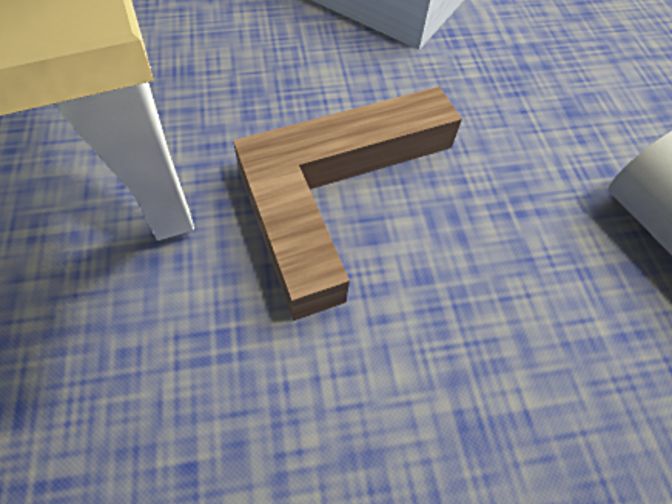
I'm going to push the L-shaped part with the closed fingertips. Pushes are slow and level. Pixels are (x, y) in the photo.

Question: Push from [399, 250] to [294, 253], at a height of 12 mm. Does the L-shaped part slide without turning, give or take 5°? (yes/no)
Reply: no
